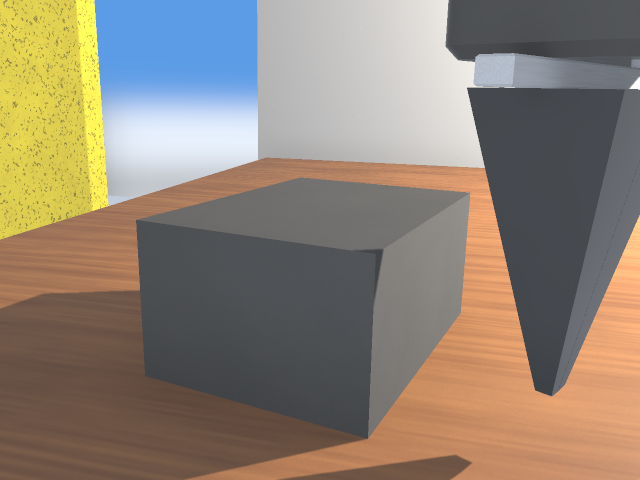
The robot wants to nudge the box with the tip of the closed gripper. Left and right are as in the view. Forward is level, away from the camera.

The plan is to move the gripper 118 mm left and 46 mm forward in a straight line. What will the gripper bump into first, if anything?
The box
